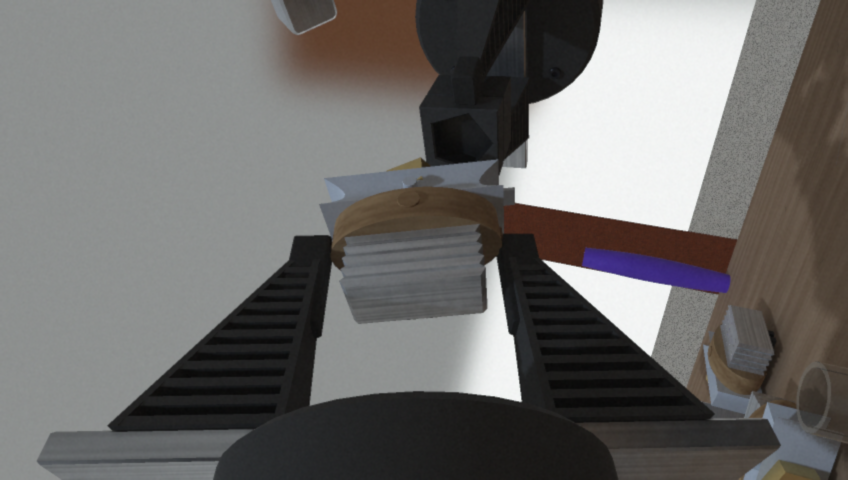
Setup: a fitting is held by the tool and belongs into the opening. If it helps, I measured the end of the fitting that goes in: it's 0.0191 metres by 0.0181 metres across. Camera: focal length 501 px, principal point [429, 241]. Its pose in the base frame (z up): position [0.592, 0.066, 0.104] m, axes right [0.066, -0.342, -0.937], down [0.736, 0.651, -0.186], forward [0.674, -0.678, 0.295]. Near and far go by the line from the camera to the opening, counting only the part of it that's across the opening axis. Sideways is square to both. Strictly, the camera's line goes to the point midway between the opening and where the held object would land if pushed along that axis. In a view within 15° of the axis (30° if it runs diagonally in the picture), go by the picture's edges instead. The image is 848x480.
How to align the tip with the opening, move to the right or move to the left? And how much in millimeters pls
right, 7.4 mm

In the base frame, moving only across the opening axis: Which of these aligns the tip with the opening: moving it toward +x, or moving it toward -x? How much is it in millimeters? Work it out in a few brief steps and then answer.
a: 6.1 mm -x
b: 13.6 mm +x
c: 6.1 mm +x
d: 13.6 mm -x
Move to the right ≈ 7.4 mm, along [0.42, -0.06, -0.91]
Move further from the camera ≈ -10.1 mm, along [0.91, 0.03, 0.41]
x: 7.4 × 0.42 + -10.1 × 0.91 = -6.1 mm
=> a

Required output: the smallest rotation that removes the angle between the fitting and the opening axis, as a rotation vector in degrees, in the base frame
[17, 0, 4]

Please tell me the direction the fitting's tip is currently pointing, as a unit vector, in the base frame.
[-0.07, -0.93, 0.36]

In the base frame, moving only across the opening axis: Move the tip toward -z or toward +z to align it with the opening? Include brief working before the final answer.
Move to the right ≈ 7.4 mm, along [0.42, -0.06, -0.91]
Move further from the camera ≈ -10.1 mm, along [0.91, 0.03, 0.41]
z: 7.4 × -0.91 + -10.1 × 0.41 = -10.9 mm
=> -z

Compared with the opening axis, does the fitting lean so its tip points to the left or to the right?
left

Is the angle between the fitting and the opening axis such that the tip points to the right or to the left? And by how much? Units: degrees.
left, 18°

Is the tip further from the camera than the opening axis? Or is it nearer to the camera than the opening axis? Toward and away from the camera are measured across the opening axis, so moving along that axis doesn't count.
further

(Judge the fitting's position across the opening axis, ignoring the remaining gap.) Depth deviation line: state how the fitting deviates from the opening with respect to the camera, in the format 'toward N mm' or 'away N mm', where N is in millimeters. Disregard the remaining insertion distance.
away 10.1 mm

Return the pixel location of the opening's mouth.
[459, 142]

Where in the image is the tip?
[415, 181]

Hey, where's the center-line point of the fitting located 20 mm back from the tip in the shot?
[415, 226]

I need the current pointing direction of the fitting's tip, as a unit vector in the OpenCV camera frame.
[-0.03, -0.72, 0.69]

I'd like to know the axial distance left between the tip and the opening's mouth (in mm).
14.7 mm

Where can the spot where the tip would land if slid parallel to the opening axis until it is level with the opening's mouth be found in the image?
[428, 155]

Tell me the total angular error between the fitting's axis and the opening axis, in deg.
18°
